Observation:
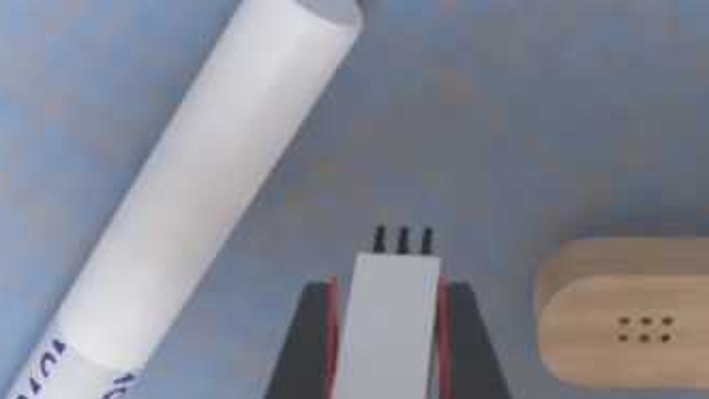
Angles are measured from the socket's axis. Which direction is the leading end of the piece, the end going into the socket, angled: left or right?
right
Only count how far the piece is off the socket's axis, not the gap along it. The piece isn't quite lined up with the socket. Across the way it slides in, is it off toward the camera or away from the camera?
toward
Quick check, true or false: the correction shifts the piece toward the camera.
False
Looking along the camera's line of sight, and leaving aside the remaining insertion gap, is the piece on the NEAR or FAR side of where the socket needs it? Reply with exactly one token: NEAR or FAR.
NEAR
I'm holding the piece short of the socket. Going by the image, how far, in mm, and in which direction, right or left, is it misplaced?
26 mm, left
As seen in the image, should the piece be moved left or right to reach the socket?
Right
